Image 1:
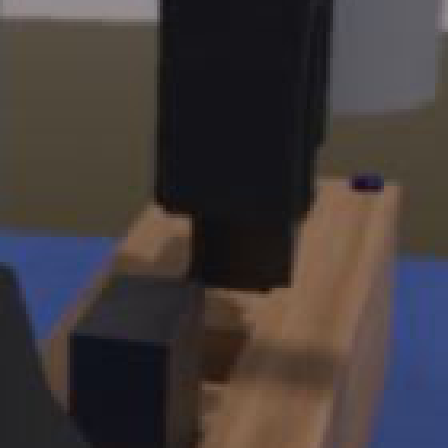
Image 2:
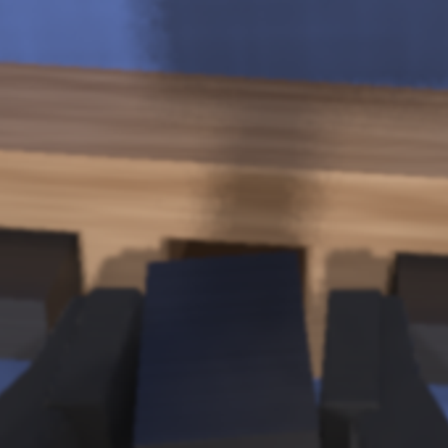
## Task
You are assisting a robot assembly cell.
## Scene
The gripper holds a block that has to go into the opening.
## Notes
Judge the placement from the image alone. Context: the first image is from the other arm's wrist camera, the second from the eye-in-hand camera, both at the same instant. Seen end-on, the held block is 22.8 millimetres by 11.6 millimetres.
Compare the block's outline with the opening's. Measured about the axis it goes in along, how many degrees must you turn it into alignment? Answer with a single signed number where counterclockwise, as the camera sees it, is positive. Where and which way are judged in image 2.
-4 degrees
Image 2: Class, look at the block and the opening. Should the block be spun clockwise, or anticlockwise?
clockwise
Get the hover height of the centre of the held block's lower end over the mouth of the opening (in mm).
15.2 mm
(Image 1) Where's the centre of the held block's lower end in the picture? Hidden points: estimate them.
[253, 250]
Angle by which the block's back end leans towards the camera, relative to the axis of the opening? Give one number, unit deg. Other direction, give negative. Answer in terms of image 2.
0
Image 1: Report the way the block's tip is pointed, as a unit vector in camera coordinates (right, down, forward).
[0.09, 0.91, 0.41]
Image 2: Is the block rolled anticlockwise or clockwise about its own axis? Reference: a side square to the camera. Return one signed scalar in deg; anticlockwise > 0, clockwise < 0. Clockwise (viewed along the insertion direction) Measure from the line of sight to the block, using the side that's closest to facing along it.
+3
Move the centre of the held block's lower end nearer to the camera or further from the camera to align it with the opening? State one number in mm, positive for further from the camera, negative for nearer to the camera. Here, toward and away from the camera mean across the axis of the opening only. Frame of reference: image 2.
+7.7
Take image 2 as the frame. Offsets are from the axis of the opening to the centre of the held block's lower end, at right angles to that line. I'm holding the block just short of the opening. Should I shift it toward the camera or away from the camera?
I should shift it away from the camera.
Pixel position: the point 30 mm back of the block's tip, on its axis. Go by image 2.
[229, 414]
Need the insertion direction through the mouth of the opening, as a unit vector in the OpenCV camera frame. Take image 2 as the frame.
[0.02, -0.53, 0.85]
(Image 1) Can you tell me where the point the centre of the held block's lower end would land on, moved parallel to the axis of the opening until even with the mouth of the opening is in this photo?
[249, 353]
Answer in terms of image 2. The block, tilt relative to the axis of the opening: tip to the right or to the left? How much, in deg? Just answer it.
Left, 8 degrees
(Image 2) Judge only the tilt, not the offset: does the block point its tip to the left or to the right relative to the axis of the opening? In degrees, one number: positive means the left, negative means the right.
+8
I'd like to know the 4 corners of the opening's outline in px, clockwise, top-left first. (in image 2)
[165, 241], [306, 250], [304, 311], [168, 303]
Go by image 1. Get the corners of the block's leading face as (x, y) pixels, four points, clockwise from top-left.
[219, 215], [302, 217], [291, 289], [202, 285]
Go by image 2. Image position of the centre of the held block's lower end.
[225, 286]
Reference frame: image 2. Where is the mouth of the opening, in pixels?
[236, 277]
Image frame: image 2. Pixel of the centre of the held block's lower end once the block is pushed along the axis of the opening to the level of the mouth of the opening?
[236, 237]
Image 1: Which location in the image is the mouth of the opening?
[193, 347]
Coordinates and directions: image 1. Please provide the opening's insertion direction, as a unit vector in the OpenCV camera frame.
[0.02, 0.96, 0.29]
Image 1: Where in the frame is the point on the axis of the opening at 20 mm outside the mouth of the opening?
[198, 212]
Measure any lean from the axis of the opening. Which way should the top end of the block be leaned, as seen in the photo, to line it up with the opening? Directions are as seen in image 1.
Right
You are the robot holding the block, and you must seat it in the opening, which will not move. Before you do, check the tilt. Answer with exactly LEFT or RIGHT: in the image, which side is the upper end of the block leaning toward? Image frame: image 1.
LEFT
